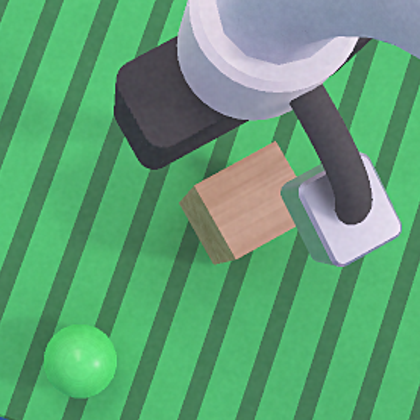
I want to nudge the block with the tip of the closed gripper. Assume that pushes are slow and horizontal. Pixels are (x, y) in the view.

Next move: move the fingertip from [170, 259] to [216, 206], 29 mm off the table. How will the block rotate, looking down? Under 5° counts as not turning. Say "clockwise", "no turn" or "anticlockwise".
clockwise
